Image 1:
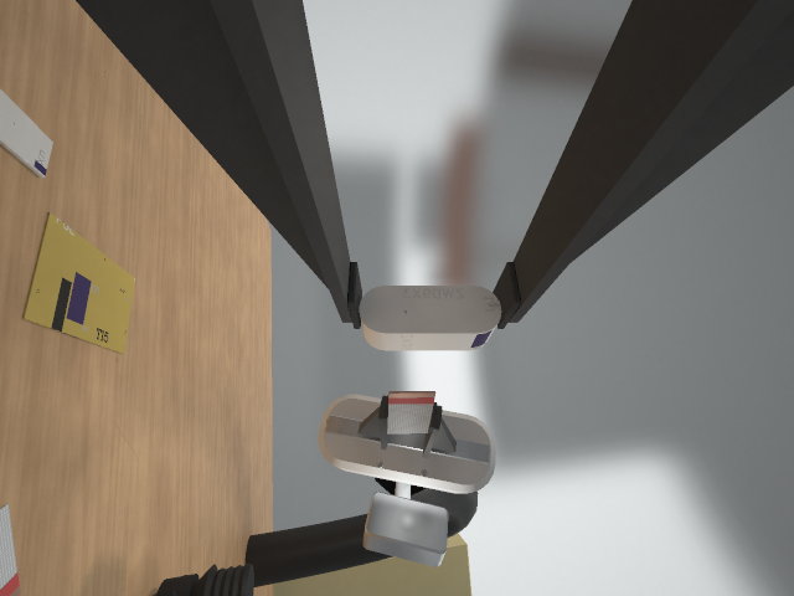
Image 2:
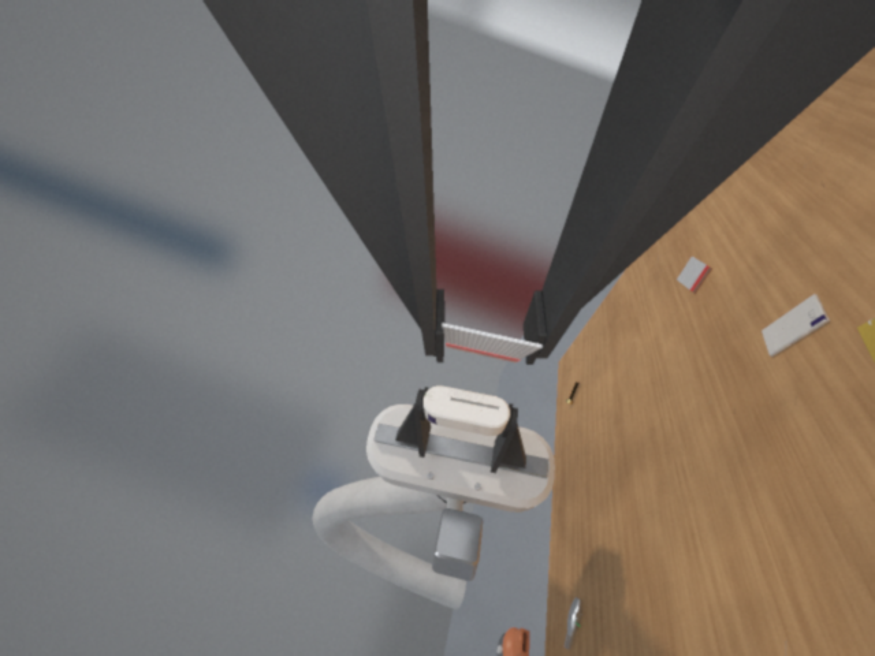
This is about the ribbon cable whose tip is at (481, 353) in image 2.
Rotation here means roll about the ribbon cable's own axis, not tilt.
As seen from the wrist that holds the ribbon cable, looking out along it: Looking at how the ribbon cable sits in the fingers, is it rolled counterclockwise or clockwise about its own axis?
Clockwise
